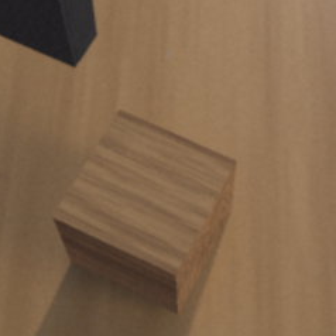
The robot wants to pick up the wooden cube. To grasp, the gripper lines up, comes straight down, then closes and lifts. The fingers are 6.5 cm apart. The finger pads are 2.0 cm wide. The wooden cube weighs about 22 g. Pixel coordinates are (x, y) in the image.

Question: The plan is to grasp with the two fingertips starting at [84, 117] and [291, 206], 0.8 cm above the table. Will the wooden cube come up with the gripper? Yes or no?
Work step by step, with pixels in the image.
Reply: Way in: clear.
The fingers overlap it by 2.5 cm from their tips.
Width at the pads: 3.2 cm
Once gripped, the pads press on it head-on.
Weight: about 22 g
Center of mass: [149, 214], 1.6 cm horizontally from the middle of where it's gripped
The pads can hold that.
Answer: Yes
